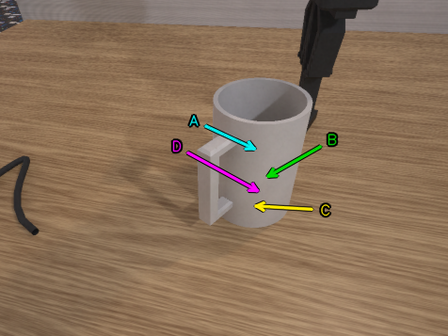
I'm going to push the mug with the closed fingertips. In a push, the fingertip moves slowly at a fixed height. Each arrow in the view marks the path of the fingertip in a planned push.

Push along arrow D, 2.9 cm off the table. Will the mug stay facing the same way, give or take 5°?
No
